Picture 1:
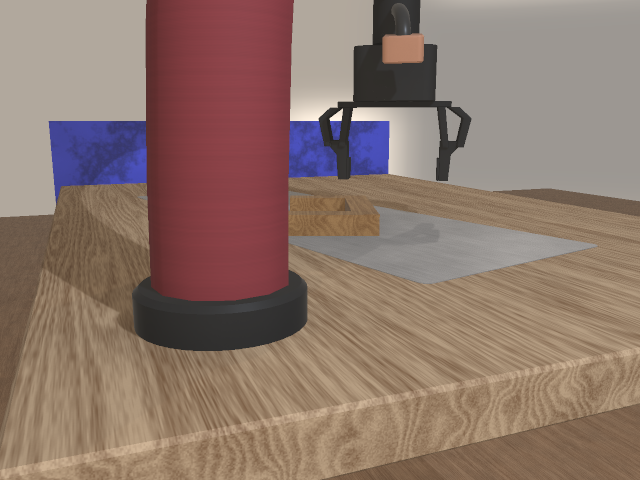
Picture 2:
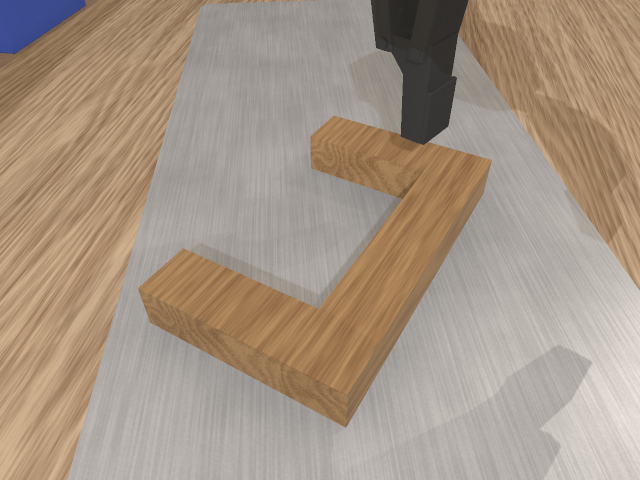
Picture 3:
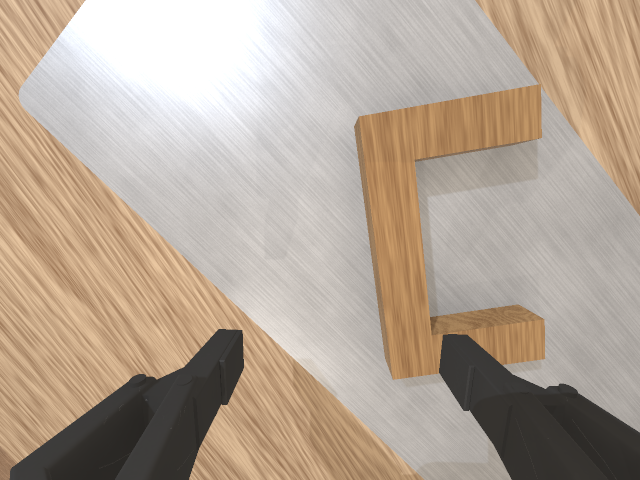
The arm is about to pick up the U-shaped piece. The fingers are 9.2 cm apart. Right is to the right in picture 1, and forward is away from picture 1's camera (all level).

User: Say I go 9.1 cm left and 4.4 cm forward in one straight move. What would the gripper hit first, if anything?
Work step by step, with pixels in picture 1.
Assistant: Path of the gripper's tip: [392, 179] to [308, 175]
Height above the table: 4.1 cm to 4.1 cm
Nothing is in the way.
Answer: Nothing
